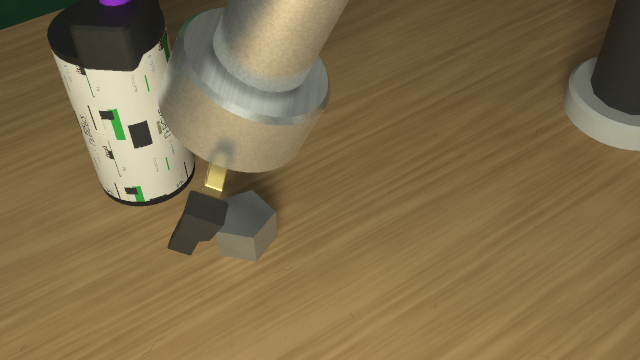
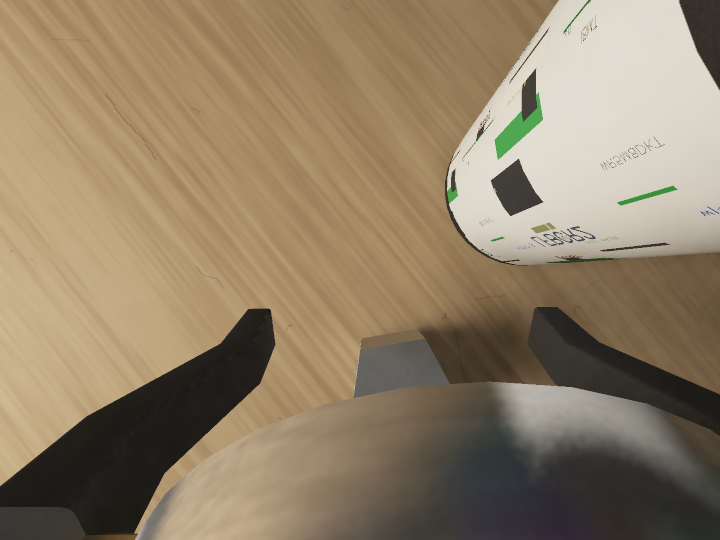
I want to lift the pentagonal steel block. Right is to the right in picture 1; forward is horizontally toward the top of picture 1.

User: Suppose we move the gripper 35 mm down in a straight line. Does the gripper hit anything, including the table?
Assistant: No
